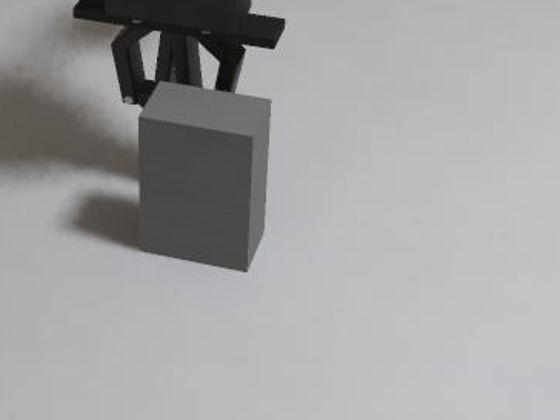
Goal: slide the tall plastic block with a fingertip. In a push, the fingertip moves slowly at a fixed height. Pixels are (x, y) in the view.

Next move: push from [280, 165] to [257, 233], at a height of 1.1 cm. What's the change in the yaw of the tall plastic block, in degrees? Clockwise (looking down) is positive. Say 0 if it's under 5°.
17
